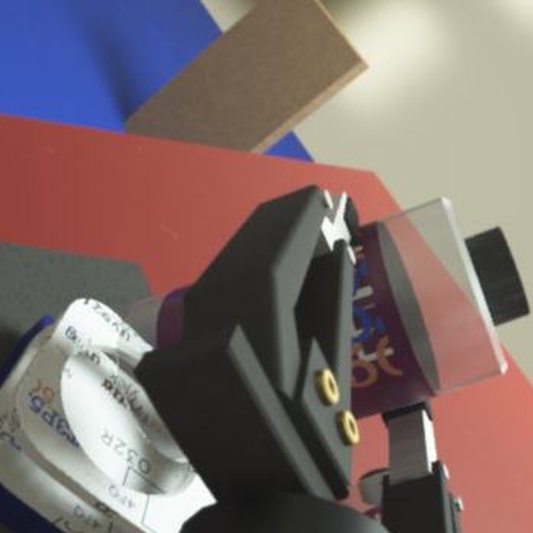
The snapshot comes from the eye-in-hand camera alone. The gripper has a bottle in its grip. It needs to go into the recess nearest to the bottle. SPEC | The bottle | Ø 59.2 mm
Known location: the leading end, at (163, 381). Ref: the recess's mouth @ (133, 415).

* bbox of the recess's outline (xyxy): [64, 342, 196, 493]
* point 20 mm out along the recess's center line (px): (168, 391)
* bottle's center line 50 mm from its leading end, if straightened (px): (265, 307)
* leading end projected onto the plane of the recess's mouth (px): (121, 411)
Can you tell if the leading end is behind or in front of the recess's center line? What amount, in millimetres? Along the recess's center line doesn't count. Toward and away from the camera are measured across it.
in front, 5 mm
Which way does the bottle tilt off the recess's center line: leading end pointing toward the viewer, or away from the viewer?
toward
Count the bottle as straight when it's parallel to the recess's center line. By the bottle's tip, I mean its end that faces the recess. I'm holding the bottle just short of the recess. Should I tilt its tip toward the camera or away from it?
Away from the camera.
